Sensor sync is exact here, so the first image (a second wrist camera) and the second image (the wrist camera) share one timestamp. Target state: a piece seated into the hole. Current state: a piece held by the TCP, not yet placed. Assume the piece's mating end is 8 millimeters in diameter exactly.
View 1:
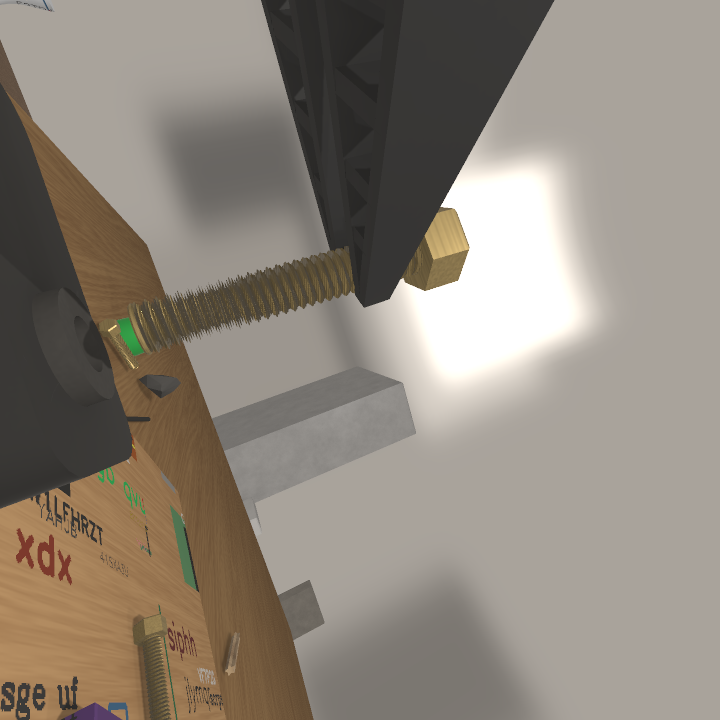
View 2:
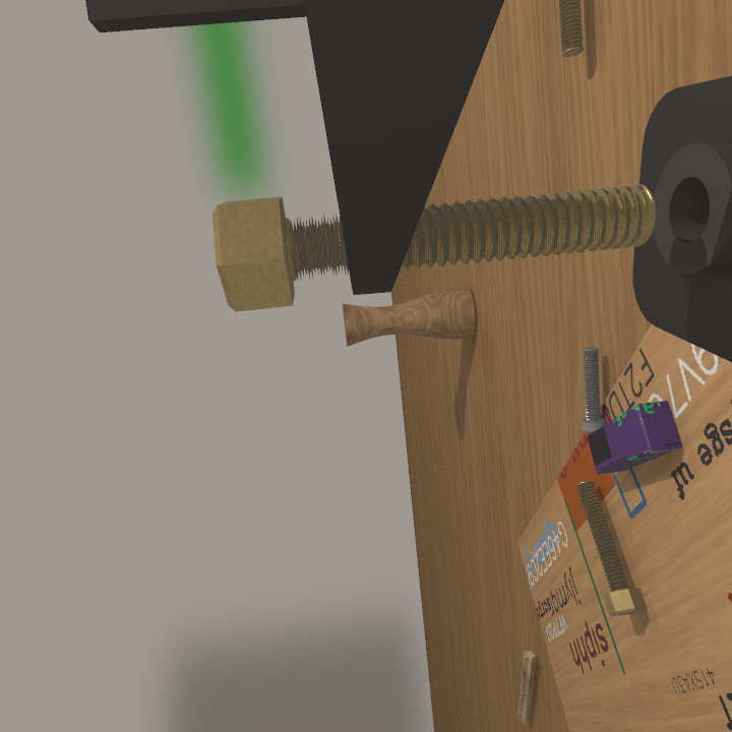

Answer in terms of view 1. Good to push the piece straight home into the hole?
Yes. It's lined up and straight, so guide it straight in.
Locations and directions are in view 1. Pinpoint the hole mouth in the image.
[89, 344]
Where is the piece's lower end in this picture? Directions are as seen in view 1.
[137, 330]
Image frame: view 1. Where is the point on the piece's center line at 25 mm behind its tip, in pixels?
[301, 283]
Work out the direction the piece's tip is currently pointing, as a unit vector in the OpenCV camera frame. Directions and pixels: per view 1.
[-0.90, 0.32, -0.29]
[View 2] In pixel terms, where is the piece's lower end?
[640, 215]
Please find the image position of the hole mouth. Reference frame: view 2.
[688, 210]
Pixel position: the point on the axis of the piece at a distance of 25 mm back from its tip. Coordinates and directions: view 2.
[448, 234]
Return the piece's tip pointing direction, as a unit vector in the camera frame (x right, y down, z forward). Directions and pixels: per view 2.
[0.99, -0.11, 0.05]
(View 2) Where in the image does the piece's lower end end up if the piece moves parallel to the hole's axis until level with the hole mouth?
[688, 210]
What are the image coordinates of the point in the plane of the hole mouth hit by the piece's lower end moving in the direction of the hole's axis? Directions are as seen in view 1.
[89, 343]
